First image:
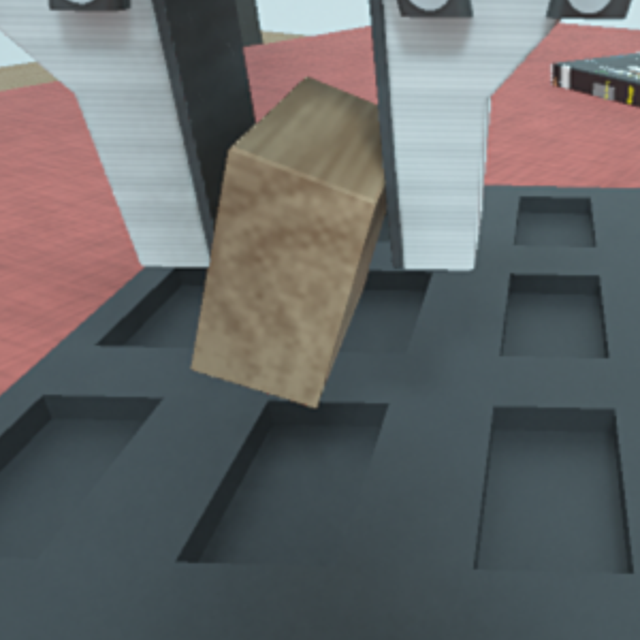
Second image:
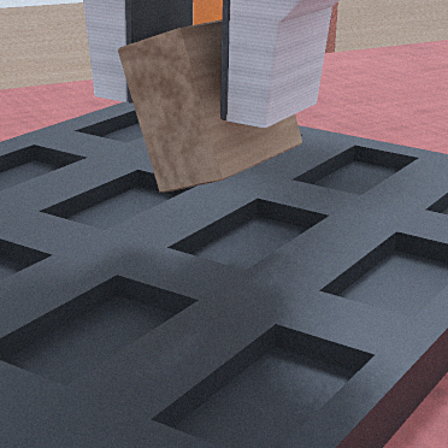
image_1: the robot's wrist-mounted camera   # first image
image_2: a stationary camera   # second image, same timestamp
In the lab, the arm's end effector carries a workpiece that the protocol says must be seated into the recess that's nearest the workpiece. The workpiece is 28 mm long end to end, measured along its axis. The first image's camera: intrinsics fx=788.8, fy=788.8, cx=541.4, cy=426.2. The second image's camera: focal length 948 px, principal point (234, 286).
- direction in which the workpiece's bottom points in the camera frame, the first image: [-0.38, 0.75, 0.54]
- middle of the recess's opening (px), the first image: (297, 471)
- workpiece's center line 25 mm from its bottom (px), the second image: (200, 43)
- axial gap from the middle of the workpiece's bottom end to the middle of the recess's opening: 17 mm
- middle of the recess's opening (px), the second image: (252, 230)

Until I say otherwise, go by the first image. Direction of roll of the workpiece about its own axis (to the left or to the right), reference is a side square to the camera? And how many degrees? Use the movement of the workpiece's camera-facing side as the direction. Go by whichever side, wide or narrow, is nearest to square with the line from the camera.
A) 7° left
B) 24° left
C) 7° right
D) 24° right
A

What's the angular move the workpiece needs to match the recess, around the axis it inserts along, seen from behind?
2 degrees clockwise

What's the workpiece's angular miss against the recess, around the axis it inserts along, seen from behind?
2 degrees counterclockwise
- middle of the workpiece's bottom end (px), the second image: (234, 167)
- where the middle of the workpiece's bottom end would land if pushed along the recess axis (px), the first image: (306, 431)
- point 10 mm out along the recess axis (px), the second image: (253, 187)
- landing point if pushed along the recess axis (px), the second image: (232, 246)

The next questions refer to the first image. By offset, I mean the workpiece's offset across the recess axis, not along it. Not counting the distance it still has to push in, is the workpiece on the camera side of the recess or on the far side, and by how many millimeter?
On the far side, 10 mm.

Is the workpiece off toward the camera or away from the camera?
away from the camera
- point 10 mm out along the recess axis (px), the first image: (285, 410)
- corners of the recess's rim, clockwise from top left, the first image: (267, 400), (389, 403), (335, 566), (174, 562)

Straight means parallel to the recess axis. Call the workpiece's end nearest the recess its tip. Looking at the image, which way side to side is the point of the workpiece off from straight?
Left

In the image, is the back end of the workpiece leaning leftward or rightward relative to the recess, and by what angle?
Rightward, 19°
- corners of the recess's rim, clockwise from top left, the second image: (166, 247), (257, 198), (329, 215), (245, 270)
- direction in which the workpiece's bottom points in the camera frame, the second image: [0.27, 0.94, 0.22]
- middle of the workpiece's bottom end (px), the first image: (287, 326)

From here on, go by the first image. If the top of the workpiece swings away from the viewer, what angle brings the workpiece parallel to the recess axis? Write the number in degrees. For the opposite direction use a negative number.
9
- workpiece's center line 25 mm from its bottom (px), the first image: (330, 153)

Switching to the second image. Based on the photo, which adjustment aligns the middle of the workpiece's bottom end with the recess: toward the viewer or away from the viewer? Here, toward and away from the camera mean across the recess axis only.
away

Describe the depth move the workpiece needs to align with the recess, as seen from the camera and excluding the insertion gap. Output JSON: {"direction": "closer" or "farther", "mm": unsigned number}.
{"direction": "farther", "mm": 9}
